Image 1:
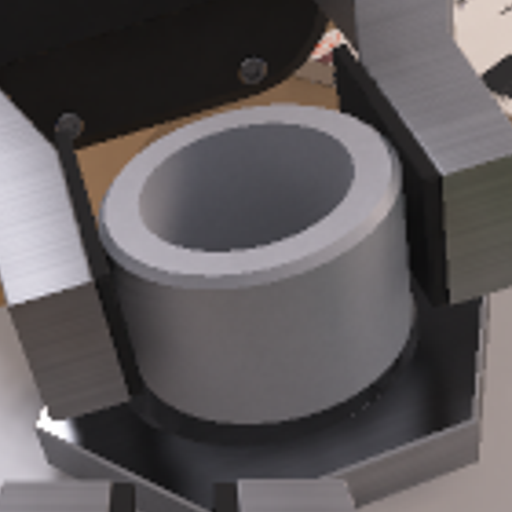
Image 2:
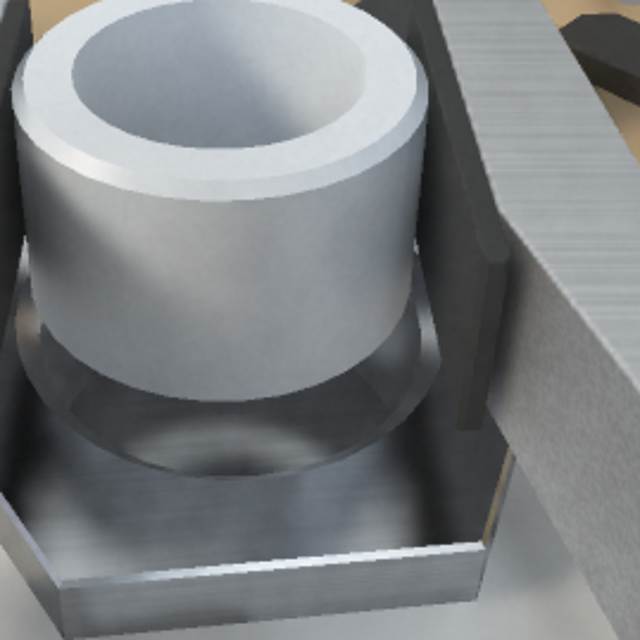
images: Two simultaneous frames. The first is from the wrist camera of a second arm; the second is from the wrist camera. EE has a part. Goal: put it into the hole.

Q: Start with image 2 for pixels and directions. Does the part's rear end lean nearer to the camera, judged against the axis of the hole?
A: No
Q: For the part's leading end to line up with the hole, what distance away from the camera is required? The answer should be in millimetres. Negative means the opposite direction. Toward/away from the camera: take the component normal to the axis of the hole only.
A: -2.1
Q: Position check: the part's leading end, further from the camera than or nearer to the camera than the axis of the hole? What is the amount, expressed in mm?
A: Further, 2.1 mm
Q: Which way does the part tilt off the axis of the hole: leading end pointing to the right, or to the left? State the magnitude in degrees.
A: 0°
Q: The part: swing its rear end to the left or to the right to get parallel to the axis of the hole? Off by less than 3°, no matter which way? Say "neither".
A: neither
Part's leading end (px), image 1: x=270, y=326
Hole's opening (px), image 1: x=263, y=340
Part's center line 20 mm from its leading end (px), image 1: x=245, y=188
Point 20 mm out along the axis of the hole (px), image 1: x=236, y=203
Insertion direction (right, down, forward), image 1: [0.22, 0.67, 0.71]
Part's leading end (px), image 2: x=219, y=261
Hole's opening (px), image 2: x=229, y=304
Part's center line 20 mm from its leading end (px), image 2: x=219, y=71
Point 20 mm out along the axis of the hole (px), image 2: x=230, y=124
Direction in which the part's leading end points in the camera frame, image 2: [0.01, 0.87, 0.49]
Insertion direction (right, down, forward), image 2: [0.01, 0.85, 0.53]
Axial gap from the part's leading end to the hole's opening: 3.4 mm
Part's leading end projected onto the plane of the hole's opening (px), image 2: x=219, y=288
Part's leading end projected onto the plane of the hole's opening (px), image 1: x=274, y=347
